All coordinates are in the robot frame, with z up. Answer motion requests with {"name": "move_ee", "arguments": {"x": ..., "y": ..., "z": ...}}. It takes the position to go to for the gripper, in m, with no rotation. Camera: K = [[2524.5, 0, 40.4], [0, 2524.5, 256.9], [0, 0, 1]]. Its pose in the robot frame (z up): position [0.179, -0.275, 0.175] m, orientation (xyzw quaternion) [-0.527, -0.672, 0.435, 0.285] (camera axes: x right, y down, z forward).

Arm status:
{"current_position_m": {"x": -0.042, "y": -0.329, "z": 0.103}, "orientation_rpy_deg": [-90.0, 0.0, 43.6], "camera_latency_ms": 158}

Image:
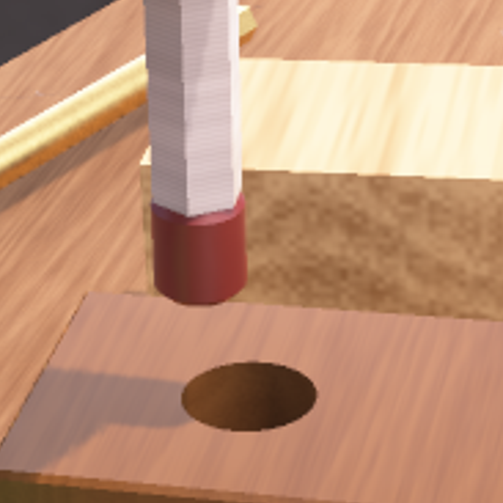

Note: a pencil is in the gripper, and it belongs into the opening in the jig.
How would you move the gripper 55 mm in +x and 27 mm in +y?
{"name": "move_ee", "arguments": {"x": 0.013, "y": -0.302, "z": 0.103}}
